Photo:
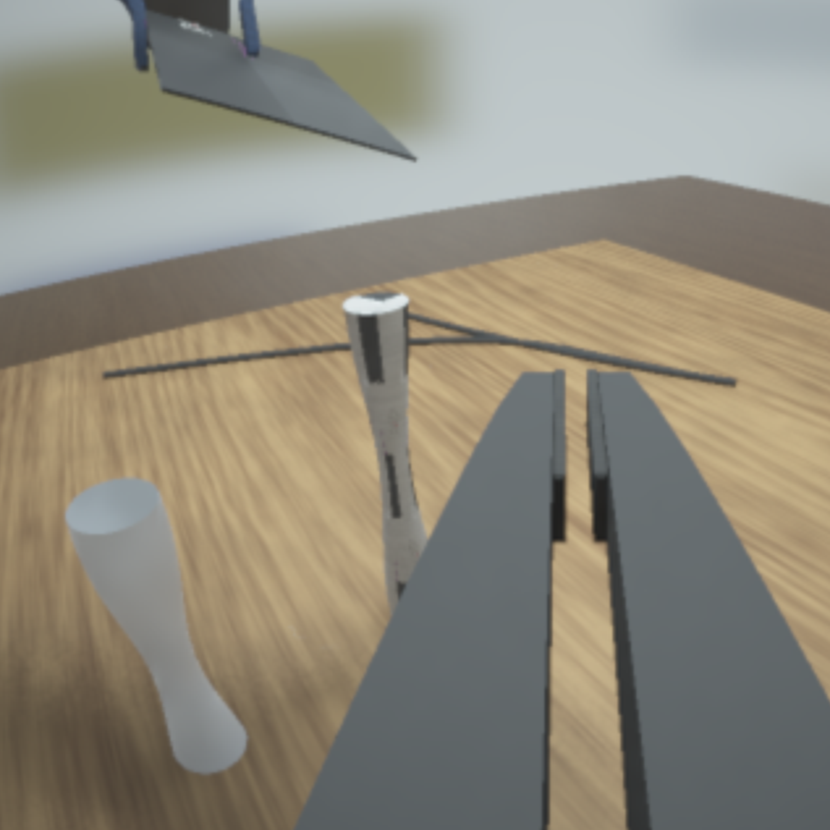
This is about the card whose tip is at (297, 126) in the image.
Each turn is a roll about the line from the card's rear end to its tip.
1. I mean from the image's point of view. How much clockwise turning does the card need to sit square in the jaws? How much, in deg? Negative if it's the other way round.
-22
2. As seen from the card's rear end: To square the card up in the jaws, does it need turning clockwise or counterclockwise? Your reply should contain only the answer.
clockwise
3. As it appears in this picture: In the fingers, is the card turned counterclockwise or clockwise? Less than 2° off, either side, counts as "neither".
clockwise
